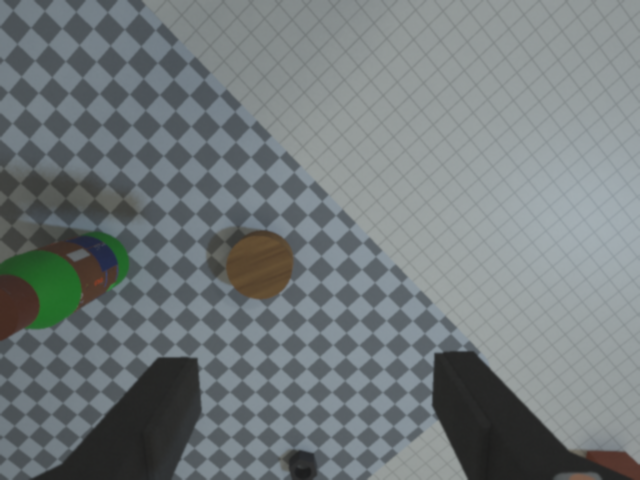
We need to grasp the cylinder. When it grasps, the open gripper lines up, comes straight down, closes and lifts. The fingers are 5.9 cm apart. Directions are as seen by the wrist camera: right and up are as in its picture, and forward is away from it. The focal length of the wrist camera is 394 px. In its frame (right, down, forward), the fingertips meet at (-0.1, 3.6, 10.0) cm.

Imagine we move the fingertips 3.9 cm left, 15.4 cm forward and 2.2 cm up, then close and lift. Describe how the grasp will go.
It's held firmly, and lifts cleanly.
